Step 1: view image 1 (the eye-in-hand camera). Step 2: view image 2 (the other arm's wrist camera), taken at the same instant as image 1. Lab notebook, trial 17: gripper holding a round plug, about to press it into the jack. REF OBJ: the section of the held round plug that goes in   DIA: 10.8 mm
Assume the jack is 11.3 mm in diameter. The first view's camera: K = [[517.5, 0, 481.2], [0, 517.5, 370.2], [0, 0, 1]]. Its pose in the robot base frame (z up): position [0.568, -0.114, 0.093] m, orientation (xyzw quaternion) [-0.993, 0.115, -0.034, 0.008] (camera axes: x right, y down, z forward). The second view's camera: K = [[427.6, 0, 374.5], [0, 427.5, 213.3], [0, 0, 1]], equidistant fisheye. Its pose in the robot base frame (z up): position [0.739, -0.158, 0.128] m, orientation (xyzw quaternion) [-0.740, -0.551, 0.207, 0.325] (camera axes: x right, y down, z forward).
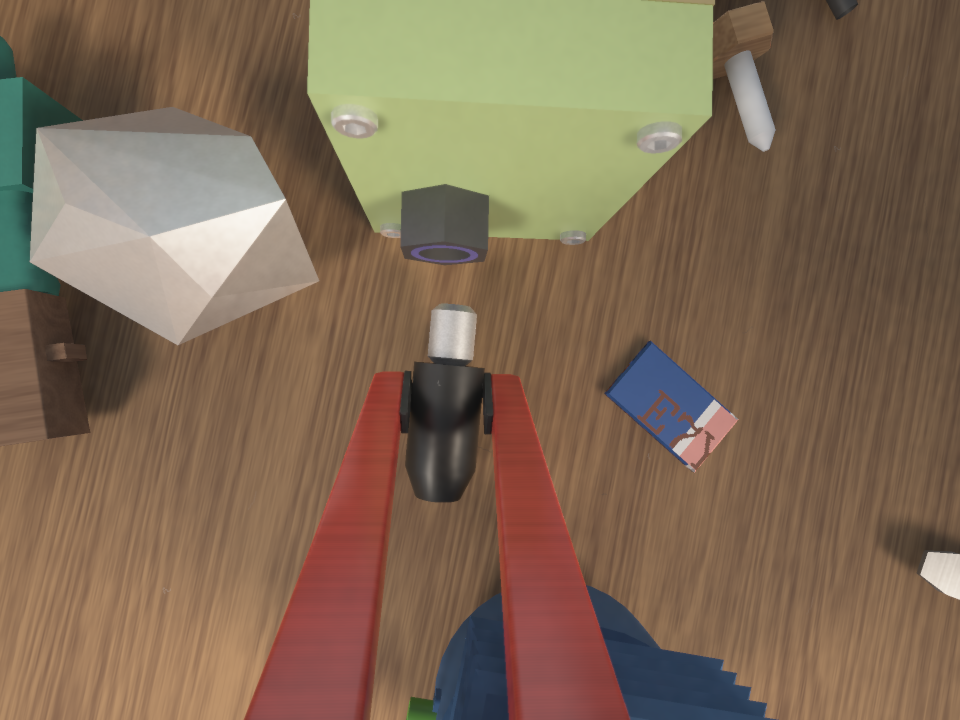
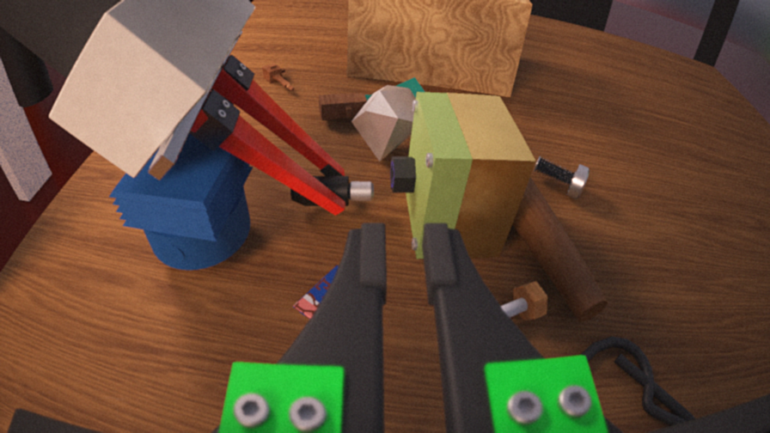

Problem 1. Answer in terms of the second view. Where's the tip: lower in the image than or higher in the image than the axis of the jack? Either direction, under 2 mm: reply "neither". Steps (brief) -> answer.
Tip at (373, 191), jack at (392, 174)
Gap along the axis ≈ 9.6 mm
Pushed straight in, it lands at (391, 191)
Its miss has a component of 17.0 px down in the image
Scale that way ≈ 1.83 px/mm
Offset = 17.0 / 1.83 = 9.3 mm
So: Lower
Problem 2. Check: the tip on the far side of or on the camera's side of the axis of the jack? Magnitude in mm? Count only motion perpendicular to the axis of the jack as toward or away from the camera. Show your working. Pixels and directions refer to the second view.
The second view: tip at (373, 191), jack at (392, 174)
The first view: tip at (455, 305), jack at (444, 254)
Let g be the gap along the axis, d the offset away from the second view's camera, and s the offset downward in the second view
s ≈ 9.3 mm
In the second view it looks 10.1 mm out along the axis: 0.99 g + 0.12 d = 10.1
In the first view it looks 2.7 mm across the axis (right is positive): -0.75 d + 0.66 s = 2.7
Solving: g = 9.6 mm, d = 4.6 mm
So: 4.6 mm to the far side
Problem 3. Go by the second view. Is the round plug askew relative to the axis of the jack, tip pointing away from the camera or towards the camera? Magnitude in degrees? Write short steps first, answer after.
If it were straight, the round plug would be seen about 86° from end-on
It's seen about 90° from end-on
Its tail end leans 90 - 86 = 4° away from the camera, so its tip points towards the camera
So: 4° towards
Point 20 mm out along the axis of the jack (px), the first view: (442, 346)
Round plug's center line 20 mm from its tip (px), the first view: (447, 390)
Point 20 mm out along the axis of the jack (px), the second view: (355, 174)
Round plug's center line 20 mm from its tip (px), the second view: (337, 191)
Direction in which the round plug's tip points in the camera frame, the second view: [1.00, 0.01, 0.00]
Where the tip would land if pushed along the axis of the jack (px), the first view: (455, 265)
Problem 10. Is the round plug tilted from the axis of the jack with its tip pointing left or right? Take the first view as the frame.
Right
